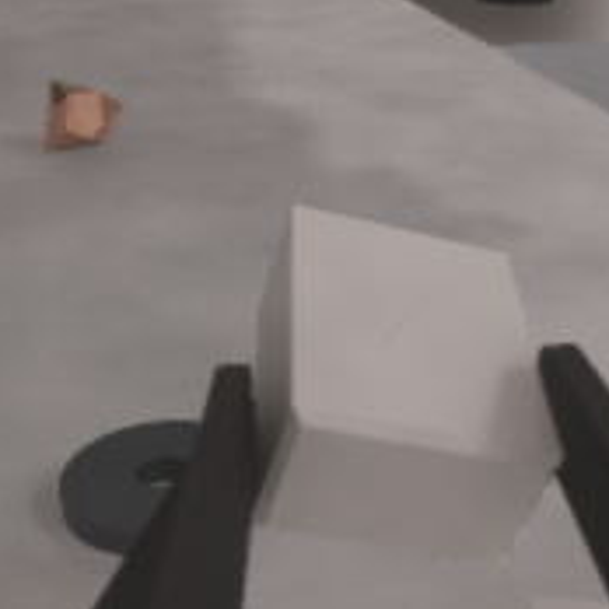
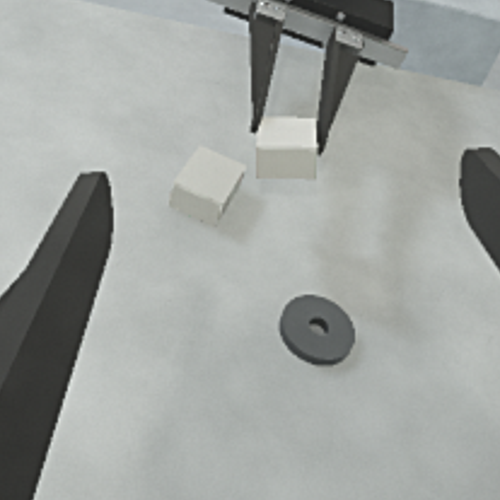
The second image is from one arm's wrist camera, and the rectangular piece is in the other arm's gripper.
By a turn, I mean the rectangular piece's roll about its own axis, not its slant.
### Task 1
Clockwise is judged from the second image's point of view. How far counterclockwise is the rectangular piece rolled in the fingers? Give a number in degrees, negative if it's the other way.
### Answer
19
